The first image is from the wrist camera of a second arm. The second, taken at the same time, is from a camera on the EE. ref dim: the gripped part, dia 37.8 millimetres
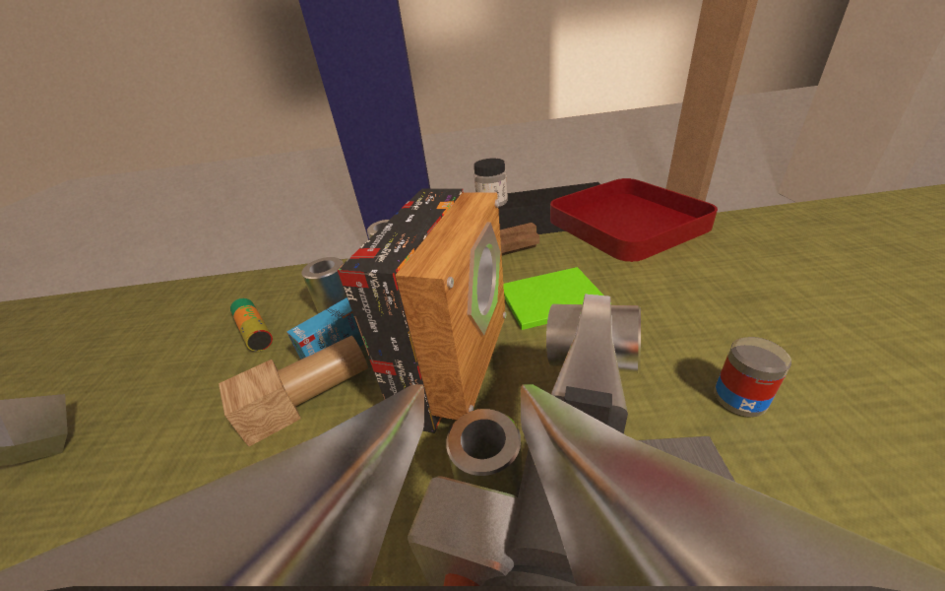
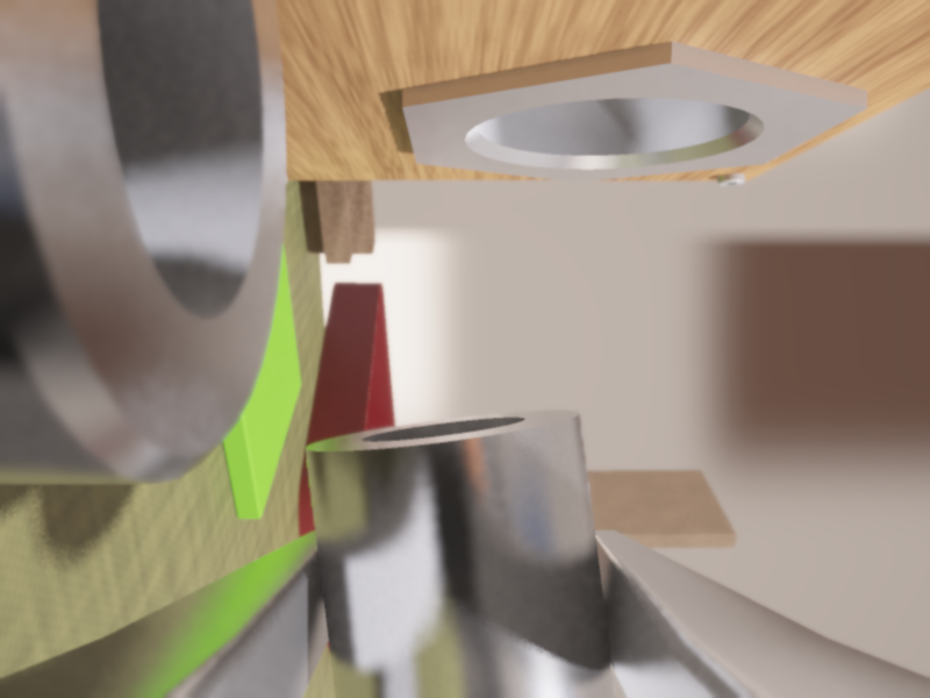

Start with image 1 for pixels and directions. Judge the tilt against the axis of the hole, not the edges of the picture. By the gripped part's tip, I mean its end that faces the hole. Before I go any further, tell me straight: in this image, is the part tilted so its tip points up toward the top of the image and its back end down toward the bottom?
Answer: No
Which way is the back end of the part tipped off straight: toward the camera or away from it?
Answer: The back end is tipped toward the camera.
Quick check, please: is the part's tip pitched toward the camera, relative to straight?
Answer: No
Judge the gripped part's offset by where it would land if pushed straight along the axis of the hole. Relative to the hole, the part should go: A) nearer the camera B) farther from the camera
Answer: A
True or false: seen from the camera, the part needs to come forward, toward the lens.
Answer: True
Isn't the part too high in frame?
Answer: No
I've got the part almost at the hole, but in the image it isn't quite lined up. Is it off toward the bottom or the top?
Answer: bottom
